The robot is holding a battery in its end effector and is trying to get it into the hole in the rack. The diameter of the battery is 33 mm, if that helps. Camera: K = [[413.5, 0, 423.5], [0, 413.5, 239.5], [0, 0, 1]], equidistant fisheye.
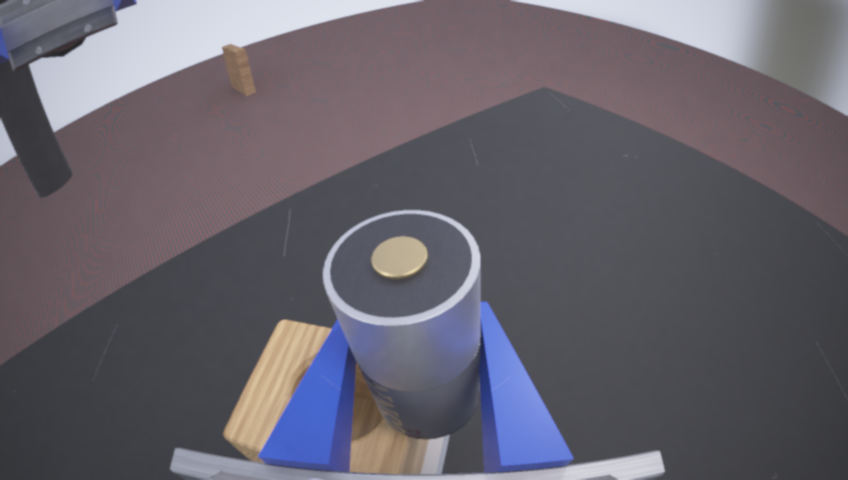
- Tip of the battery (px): (428,392)
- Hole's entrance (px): (338,393)
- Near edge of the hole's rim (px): (350,439)
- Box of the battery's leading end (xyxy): [377, 349, 479, 439]
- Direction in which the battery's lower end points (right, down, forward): [0.10, 0.73, 0.67]
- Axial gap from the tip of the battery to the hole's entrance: 2.1 mm
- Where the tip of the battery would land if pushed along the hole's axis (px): (428,395)
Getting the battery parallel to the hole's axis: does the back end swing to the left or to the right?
Right
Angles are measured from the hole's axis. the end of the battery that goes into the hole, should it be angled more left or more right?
left
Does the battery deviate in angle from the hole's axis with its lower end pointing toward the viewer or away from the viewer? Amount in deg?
0.1° away
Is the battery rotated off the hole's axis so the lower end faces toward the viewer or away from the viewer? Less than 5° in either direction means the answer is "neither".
neither
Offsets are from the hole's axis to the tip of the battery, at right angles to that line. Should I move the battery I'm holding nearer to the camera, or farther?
I should move it farther.
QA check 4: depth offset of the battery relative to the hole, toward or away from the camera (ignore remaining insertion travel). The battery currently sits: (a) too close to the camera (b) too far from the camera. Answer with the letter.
a
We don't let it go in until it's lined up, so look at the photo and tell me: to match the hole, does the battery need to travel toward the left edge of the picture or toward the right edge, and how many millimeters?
Toward the left edge, 28.0 mm
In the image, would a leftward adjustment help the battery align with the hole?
Yes
